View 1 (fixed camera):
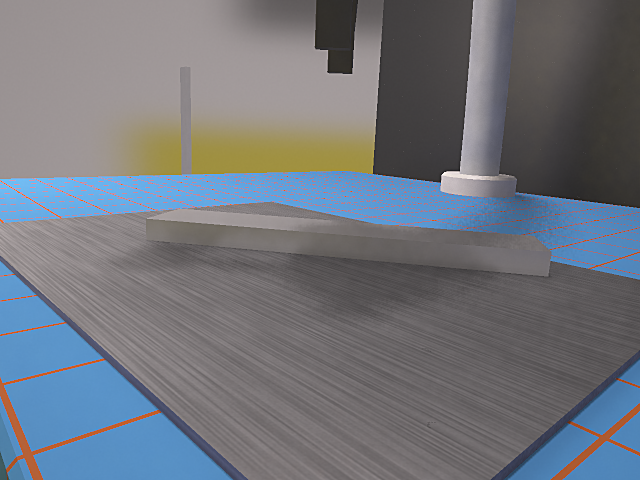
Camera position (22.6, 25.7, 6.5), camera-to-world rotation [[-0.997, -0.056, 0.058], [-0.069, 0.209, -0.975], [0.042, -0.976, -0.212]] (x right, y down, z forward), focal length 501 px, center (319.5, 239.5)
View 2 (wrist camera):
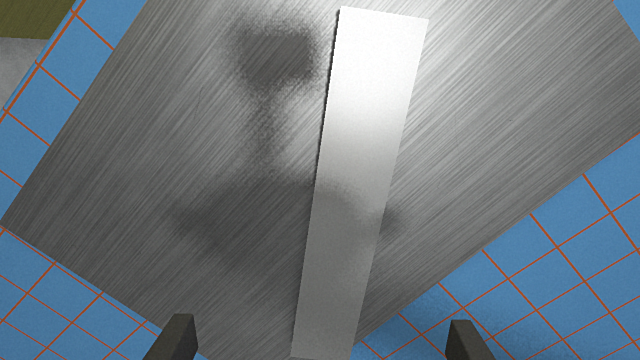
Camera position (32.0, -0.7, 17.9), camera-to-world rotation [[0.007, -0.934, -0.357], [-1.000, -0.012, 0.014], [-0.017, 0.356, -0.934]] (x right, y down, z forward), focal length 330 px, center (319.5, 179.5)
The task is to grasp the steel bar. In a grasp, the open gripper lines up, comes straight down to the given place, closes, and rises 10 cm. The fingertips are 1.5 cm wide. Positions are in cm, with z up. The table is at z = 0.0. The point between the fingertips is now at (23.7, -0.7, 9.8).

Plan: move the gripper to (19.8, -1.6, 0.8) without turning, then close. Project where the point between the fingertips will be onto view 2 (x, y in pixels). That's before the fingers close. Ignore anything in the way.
(337, 267)

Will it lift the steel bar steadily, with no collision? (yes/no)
no

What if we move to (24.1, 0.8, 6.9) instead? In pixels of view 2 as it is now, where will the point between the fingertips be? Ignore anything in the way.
(284, 268)

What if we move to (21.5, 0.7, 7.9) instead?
(286, 339)
